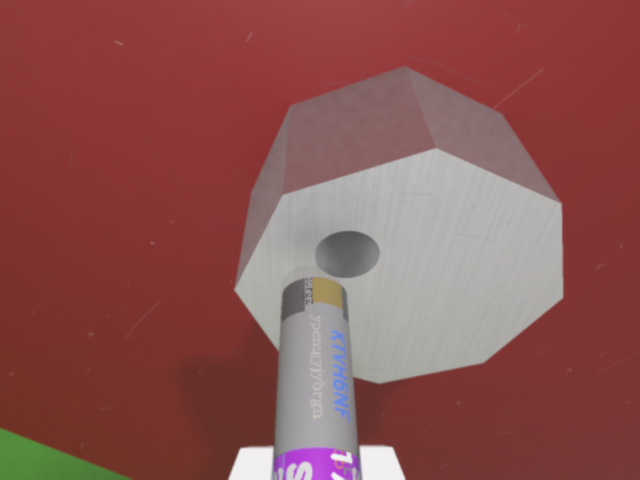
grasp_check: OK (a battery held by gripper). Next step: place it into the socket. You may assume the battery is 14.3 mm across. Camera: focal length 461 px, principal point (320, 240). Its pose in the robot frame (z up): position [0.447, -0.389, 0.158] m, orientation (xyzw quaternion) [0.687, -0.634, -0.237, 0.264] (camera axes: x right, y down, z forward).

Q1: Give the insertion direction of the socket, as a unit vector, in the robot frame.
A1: [0.00, 0.00, -1.00]

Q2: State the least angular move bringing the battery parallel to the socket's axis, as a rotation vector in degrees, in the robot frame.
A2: [-1, 6, 0]

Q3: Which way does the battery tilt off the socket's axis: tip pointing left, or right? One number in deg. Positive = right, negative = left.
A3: 0

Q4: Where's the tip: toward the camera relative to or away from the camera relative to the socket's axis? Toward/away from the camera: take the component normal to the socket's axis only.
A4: Away

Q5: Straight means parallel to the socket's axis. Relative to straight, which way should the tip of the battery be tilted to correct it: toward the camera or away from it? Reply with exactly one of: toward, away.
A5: away
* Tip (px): (314, 296)
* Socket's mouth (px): (347, 255)
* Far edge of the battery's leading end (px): (316, 314)
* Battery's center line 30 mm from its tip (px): (316, 436)
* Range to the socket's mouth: 10.9 cm
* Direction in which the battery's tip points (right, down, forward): [-0.02, -0.73, 0.68]
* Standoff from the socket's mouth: 11.4 mm
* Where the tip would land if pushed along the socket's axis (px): (314, 259)
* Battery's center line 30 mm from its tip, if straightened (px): (314, 429)
